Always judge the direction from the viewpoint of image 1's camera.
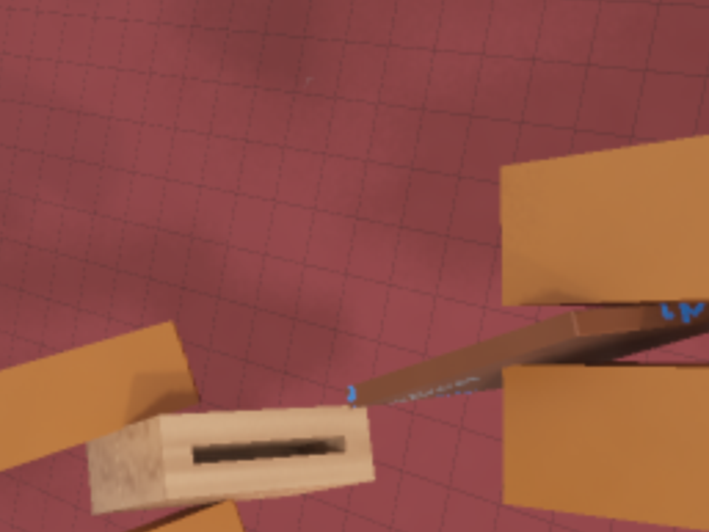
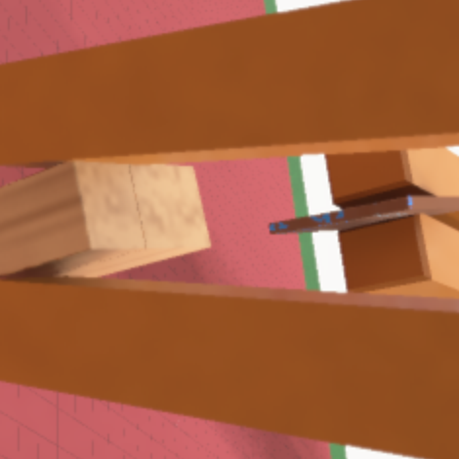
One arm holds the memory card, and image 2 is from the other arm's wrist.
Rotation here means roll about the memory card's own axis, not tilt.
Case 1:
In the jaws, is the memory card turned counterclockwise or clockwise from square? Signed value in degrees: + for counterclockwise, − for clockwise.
4.0

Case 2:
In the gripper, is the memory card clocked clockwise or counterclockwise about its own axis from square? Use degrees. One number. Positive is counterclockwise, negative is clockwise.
4.0

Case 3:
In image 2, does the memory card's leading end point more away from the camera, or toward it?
Toward
